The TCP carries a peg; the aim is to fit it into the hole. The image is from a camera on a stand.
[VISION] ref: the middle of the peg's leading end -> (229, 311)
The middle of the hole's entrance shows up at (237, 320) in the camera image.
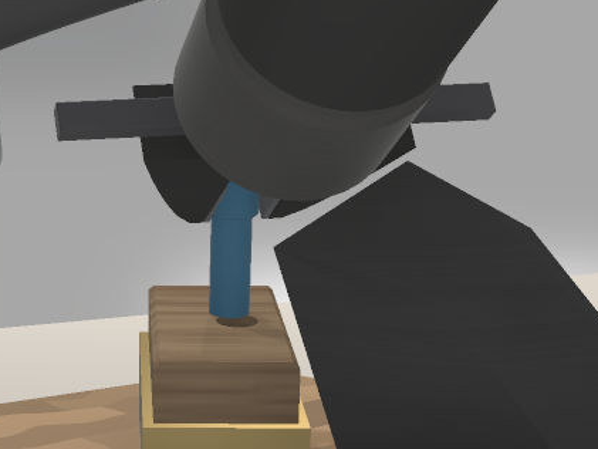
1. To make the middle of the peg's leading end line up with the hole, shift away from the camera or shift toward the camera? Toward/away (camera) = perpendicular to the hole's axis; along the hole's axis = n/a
Toward

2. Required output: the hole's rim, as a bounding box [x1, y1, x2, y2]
[216, 314, 258, 327]

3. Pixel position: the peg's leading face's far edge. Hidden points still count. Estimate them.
(229, 305)

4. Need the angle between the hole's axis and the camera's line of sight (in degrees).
72°

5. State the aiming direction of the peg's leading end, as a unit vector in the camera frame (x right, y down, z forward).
[0.02, 0.95, 0.30]

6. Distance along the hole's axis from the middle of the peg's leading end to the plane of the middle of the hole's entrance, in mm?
1.2 mm

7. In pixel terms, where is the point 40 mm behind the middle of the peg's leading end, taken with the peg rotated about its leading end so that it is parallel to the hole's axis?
(231, 183)

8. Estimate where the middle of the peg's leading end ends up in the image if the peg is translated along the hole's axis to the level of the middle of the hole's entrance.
(229, 315)

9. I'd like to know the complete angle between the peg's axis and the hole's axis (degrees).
1°
